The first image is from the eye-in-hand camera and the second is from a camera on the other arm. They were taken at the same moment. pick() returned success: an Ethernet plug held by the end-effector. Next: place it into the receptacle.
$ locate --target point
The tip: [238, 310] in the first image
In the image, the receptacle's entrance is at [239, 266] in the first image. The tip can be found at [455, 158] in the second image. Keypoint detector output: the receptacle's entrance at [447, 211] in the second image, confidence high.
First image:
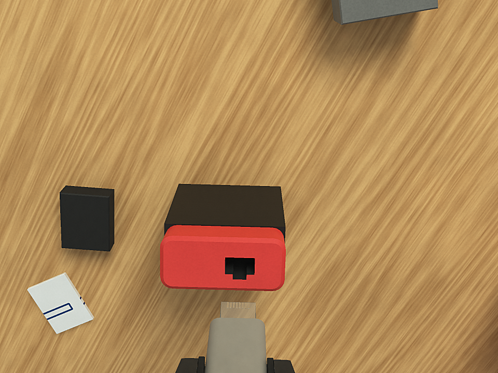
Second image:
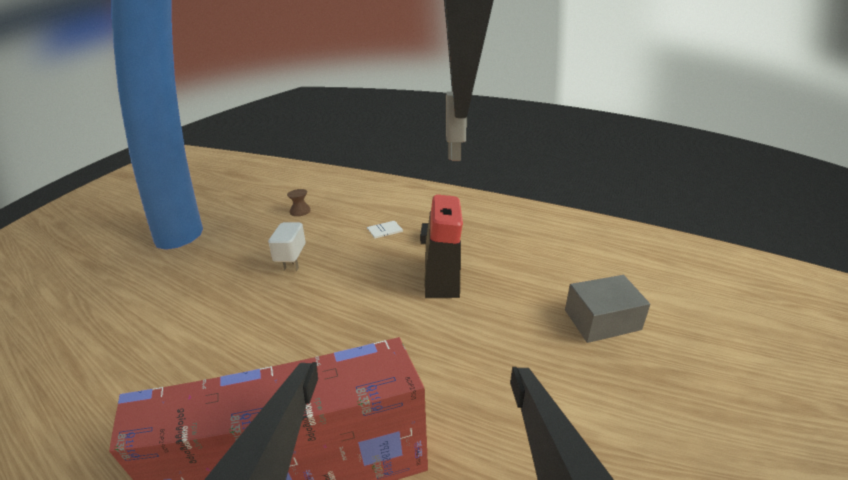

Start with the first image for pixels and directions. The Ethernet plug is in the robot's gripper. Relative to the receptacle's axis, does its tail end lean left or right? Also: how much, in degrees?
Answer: right, 1°
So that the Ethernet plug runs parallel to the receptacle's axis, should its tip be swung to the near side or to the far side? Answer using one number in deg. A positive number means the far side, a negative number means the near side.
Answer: 7
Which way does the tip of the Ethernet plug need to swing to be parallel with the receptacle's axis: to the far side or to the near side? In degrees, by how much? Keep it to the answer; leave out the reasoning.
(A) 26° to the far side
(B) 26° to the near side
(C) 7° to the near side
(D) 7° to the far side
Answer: D
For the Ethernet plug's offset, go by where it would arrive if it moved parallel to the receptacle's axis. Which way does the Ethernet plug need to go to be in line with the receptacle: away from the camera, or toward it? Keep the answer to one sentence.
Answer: It needs to go away from the camera.
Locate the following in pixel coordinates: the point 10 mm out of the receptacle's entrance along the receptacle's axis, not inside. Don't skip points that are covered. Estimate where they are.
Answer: [239, 275]
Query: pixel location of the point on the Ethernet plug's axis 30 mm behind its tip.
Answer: [236, 366]
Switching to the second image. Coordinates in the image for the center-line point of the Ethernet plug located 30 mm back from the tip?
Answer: [456, 119]
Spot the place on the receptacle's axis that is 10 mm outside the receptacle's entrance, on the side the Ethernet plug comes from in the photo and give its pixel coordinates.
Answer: [448, 200]
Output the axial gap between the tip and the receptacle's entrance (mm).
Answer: 45 mm
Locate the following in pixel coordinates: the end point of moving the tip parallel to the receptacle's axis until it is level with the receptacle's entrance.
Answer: [448, 211]
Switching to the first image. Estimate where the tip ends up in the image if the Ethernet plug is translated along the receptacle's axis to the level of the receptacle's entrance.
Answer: [240, 264]
